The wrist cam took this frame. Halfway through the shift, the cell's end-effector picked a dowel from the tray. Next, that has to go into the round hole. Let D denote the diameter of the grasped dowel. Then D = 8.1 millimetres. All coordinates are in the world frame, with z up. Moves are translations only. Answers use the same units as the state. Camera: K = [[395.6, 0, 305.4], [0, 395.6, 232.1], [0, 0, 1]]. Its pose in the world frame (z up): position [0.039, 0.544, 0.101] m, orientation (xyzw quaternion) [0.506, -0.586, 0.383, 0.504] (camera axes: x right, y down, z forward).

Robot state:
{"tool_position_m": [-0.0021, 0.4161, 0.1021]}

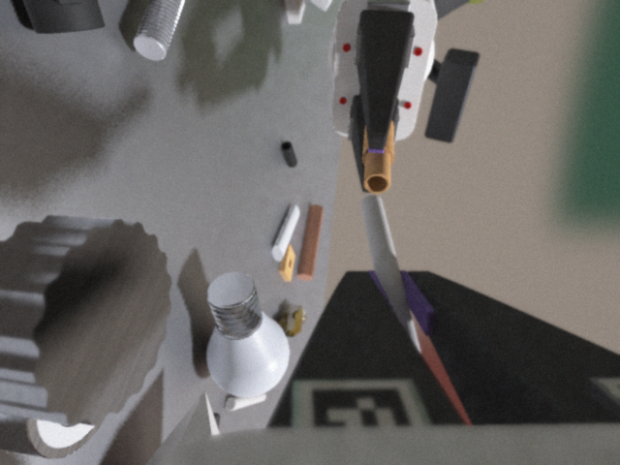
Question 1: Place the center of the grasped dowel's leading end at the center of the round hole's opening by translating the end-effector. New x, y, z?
[0.0030, 0.3931, 0.1033]
